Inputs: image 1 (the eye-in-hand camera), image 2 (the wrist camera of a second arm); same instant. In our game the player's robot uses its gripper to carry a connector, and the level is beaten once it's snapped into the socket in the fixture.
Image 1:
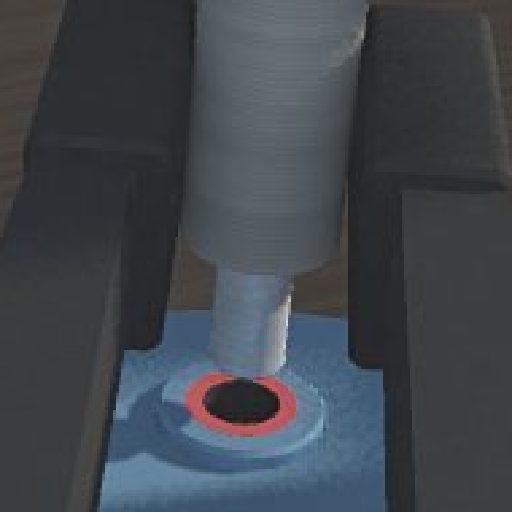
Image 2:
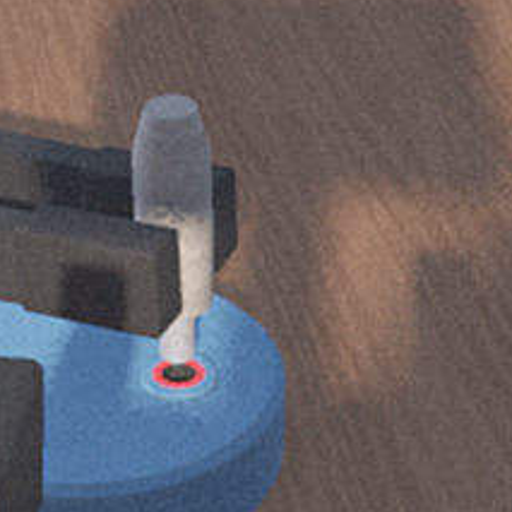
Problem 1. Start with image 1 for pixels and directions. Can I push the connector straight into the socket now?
Yes. It's lined up and straight, so push it straight in.
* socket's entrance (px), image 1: (241, 402)
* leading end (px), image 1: (245, 366)
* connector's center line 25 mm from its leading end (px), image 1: (277, 55)
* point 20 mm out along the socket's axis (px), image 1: (258, 160)
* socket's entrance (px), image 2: (178, 373)
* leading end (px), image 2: (177, 356)
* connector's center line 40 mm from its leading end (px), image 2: (171, 131)
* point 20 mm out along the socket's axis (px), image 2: (176, 264)
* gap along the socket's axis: 3.2 mm
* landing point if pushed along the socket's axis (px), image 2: (178, 373)
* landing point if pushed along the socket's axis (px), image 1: (242, 403)
